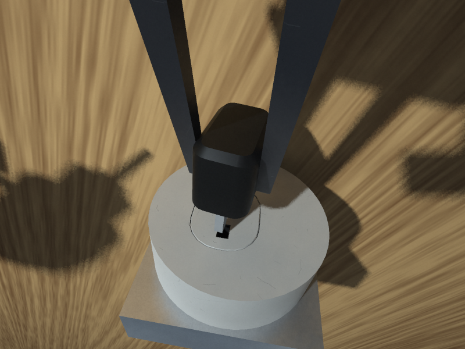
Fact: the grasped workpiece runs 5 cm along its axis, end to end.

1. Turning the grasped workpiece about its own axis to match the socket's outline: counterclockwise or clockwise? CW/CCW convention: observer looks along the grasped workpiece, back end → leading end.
counterclockwise

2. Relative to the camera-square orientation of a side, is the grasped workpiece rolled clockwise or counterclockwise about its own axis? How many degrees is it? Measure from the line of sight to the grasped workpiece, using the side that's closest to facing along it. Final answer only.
11° clockwise

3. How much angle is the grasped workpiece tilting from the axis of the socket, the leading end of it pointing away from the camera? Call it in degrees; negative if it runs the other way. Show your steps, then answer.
If it were straight, the grasped workpiece would be seen about 40° from end-on
It's seen about 42° from end-on
Its back end leans 42 - 40 = 2° farther from the camera, so its leading end points closer to the camera
=> -2

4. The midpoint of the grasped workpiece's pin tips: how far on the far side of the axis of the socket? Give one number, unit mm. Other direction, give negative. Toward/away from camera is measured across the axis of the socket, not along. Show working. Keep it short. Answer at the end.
Leading end at [226, 211], socket at [226, 213]
Gap along the axis ≈ 2.9 mm
Pushed straight in, it lands at [226, 214]
Its miss has a component of 1.3 px closer to the camera
Scale that way ≈ 1.51 px/mm
Offset = 1.3 / 1.51 = 0.9 mm
=> -0.9
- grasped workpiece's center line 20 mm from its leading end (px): [230, 182]
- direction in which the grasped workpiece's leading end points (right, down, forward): [-0.10, 0.76, 0.64]
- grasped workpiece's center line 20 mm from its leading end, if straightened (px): [230, 183]
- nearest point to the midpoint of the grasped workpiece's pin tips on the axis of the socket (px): [227, 210]
